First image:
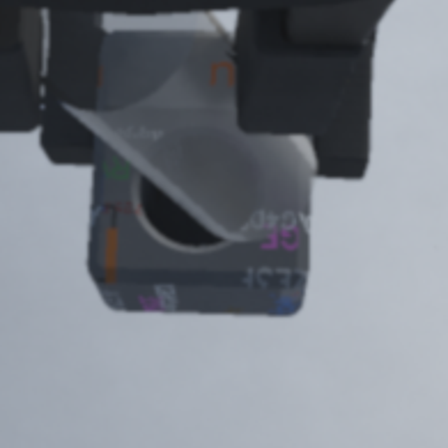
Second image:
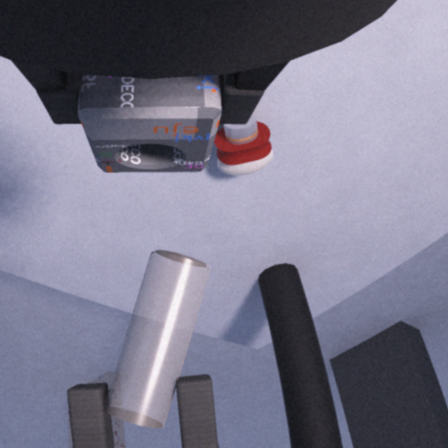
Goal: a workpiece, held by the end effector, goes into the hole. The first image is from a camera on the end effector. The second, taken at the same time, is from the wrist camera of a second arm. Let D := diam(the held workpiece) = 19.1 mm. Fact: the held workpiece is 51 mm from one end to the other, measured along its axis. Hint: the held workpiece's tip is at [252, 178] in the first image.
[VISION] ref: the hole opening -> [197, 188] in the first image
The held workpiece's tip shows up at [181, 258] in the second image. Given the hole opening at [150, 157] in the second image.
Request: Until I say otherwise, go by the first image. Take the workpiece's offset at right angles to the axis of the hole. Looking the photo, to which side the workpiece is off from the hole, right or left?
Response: Right
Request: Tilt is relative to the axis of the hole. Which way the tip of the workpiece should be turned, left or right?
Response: It should be turned to the left.
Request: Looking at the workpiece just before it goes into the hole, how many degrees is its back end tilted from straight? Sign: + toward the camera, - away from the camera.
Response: -2°
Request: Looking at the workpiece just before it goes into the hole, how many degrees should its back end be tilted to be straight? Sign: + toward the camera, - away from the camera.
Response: +2°
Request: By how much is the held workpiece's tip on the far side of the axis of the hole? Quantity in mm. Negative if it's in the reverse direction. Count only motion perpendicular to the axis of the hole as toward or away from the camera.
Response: -9.0
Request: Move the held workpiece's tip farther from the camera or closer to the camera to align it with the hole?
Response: farther
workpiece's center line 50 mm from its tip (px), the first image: [115, 31]
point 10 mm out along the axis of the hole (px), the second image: [150, 188]
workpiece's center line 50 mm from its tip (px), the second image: [134, 414]
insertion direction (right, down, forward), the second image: [0.00, -0.97, 0.24]
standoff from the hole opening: 30.1 mm
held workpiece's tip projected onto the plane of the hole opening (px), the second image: [179, 166]
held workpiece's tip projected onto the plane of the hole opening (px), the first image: [252, 236]
